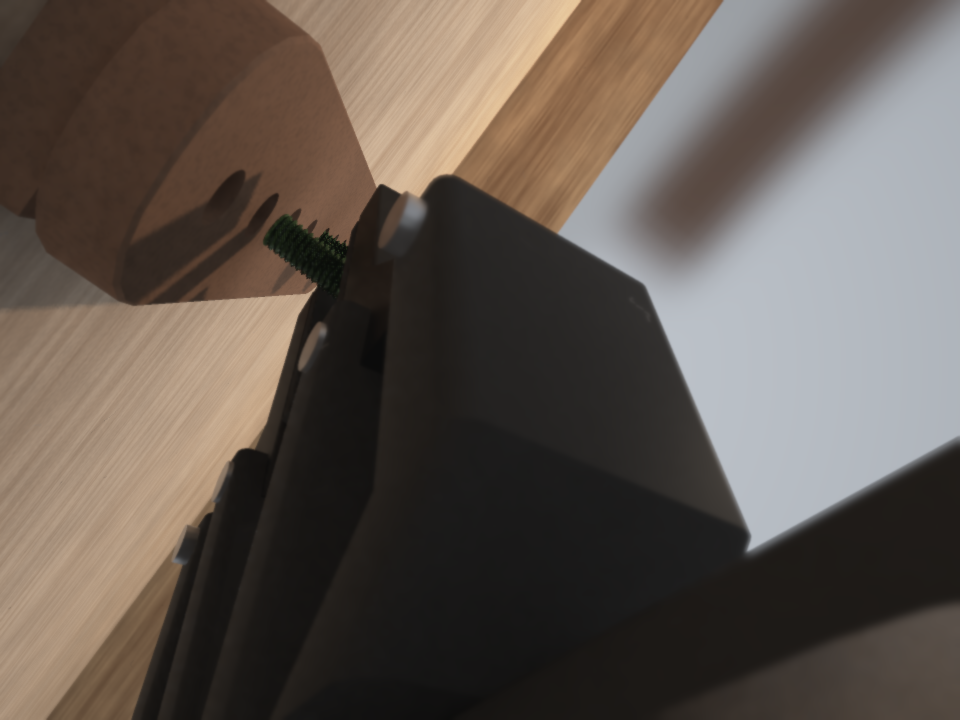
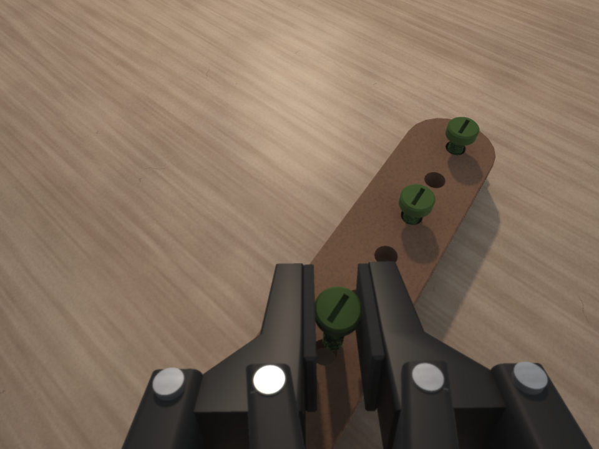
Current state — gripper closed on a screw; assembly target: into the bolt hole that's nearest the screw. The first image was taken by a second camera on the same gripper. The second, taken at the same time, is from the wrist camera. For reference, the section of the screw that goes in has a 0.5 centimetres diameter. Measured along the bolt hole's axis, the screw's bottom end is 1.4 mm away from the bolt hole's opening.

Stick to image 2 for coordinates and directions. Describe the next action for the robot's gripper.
Move the screw 2 mm left and 2 mm toward the camera. Then push it straight in.
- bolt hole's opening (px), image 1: (262, 215)
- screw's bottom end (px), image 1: (275, 228)
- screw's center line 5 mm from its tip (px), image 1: (308, 255)
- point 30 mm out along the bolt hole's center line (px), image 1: (467, 365)
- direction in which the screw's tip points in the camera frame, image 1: [-0.78, -0.62, -0.13]
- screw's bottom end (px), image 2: (332, 341)
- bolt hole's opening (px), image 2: (324, 351)
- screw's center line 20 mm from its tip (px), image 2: (337, 313)
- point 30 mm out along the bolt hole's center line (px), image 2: (325, 303)
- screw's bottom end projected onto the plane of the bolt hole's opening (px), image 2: (332, 342)
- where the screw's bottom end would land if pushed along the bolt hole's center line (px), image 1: (265, 221)
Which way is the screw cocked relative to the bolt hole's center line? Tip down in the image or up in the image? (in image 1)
up
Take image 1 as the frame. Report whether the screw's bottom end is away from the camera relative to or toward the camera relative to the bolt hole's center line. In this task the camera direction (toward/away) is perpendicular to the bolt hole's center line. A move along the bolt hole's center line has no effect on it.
away
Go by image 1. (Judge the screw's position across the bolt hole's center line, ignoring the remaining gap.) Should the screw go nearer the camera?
Yes
